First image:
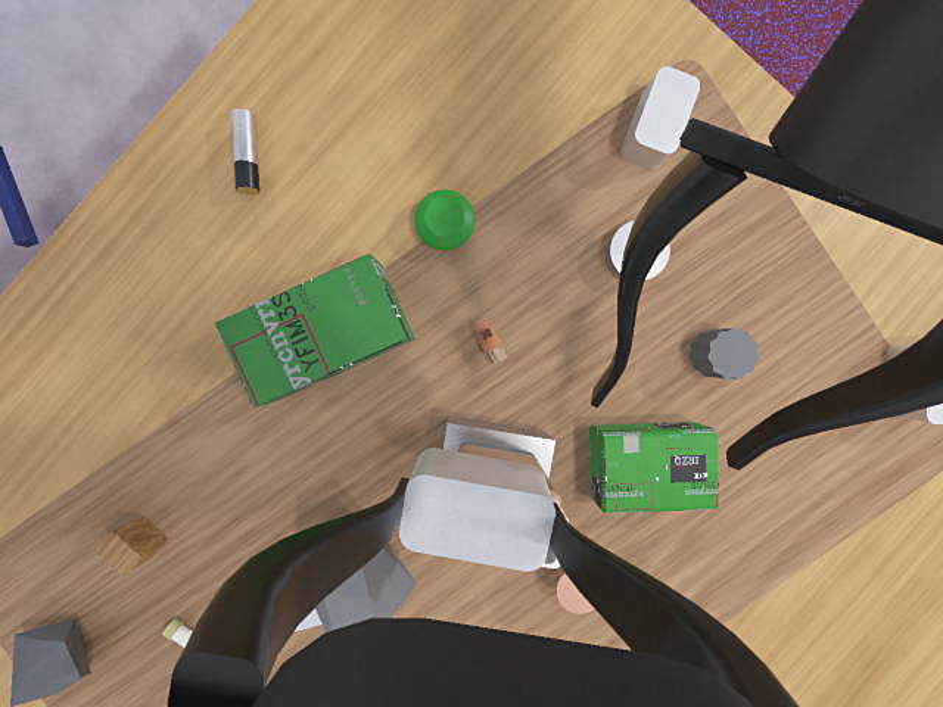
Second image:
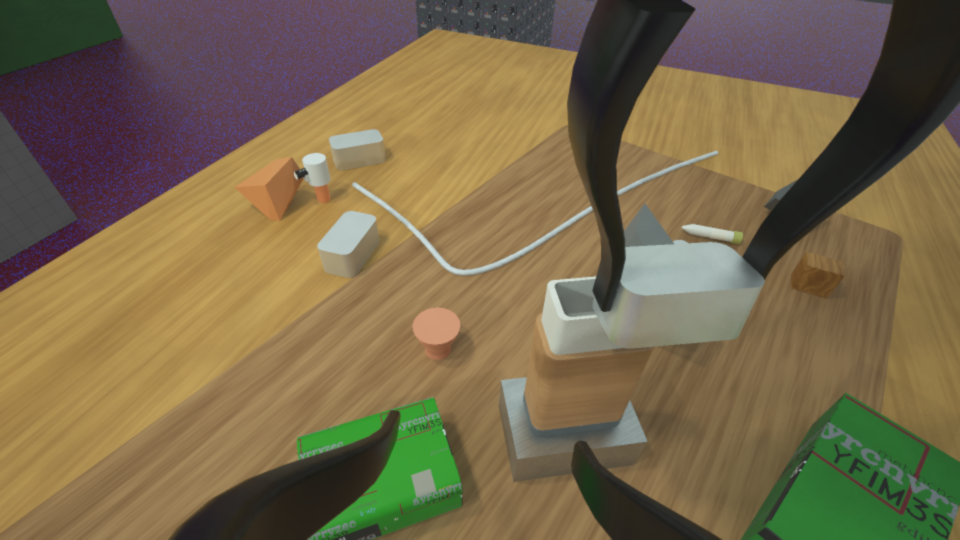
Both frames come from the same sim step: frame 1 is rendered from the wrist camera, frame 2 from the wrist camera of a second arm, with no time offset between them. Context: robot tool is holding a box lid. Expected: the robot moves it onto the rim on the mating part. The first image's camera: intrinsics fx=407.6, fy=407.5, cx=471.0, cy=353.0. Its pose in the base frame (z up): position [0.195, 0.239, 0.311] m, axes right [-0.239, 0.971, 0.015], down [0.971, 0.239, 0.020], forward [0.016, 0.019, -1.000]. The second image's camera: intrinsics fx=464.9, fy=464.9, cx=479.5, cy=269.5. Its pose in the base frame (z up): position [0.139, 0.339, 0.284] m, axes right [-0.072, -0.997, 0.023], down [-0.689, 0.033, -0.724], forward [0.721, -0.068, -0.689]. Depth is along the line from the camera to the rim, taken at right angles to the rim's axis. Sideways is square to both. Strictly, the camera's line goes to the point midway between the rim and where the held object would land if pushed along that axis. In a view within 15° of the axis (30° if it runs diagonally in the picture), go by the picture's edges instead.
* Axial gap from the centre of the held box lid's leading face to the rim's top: 3 mm
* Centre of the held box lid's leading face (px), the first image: (477, 489)
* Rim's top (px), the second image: (605, 295)
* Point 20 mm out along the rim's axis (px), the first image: (517, 560)
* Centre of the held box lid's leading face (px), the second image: (663, 318)
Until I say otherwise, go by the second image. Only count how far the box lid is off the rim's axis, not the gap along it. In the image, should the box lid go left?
Yes
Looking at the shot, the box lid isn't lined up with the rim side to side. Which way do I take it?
Left
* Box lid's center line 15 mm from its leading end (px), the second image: (674, 287)
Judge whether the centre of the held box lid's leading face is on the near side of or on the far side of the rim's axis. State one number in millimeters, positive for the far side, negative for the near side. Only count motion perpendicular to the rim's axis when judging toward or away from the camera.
-4
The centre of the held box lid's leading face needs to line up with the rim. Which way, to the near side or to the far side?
Far side
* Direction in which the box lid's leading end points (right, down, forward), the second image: [-0.03, 0.81, 0.58]
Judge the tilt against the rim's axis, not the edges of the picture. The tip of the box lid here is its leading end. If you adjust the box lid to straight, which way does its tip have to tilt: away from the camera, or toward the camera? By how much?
Away from the camera, 7 degrees
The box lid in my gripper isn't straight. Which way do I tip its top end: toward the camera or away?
Toward the camera.
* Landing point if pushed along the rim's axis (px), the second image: (661, 322)
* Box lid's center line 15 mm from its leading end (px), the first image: (477, 509)
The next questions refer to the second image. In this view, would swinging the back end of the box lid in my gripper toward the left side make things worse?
Yes
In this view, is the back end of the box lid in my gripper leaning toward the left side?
Yes
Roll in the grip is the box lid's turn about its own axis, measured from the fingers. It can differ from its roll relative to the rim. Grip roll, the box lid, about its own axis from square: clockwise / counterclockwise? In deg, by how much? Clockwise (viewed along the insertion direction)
0°
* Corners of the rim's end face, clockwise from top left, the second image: (545, 280), (646, 272), (668, 310), (559, 321)
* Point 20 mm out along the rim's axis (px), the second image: (616, 258)
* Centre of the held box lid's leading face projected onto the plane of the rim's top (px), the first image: (477, 487)
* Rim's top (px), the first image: (511, 534)
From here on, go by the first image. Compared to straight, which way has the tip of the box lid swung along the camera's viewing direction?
Toward the camera
